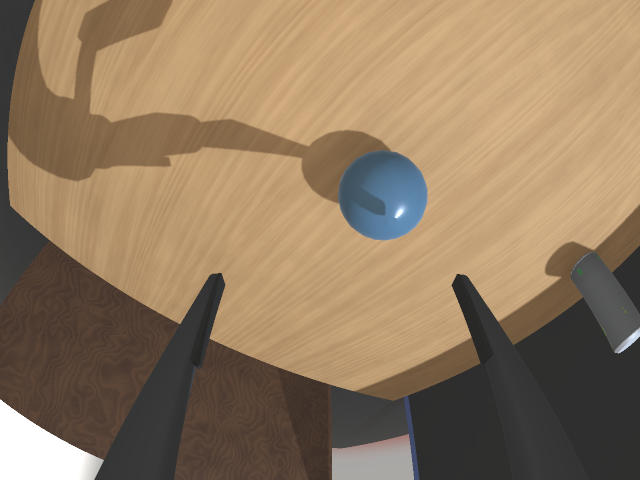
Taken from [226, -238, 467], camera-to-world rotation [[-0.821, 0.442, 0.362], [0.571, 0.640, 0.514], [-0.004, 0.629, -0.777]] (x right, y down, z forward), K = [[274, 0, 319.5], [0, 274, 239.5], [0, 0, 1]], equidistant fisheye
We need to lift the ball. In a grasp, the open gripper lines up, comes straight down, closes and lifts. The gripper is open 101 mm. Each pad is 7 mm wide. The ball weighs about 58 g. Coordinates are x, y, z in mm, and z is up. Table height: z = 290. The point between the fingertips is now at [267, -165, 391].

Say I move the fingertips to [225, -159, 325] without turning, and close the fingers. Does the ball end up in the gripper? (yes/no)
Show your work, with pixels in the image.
Open fingertips: [313, 169] and [473, 178]
Their height above the table: 35 mm
Way in: clear.
The fingers overlap it by 17 mm from their tips.
They meet a corner or a slope.
That's too steep for friction to hold.
Answer: no

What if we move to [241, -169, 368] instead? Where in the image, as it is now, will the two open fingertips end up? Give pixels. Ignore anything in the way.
[266, 212] and [479, 217]

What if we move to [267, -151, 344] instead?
[262, 232] and [432, 234]

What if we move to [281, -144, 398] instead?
[233, 323] and [441, 322]

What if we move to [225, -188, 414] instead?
[237, 231] and [559, 237]
